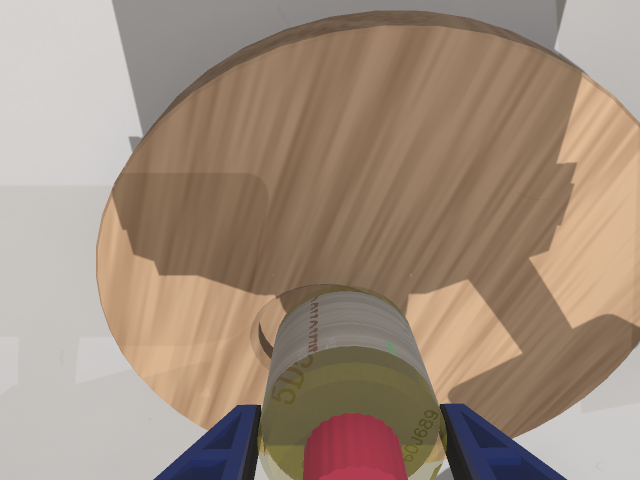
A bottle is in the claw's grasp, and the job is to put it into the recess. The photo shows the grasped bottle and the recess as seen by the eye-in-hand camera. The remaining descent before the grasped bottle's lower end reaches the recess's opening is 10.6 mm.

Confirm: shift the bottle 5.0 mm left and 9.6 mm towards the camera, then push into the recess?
Not yet. That move goes the wrong way. Swing the bottle's back end 17.8 degrees away from the camera, pivoting on its leading end. Move the bottle 5.0 mm left and 9.6 mm away from the camera. Then guide it straight in.

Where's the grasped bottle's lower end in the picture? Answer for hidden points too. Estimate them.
(343, 345)

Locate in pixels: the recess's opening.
(324, 340)

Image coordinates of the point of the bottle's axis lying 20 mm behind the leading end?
(347, 394)

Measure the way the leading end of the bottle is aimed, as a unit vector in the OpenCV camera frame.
[0.01, -0.30, 0.95]

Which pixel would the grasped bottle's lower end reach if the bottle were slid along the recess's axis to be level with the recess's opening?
(342, 315)

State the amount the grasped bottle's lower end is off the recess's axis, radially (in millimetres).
10.8 mm
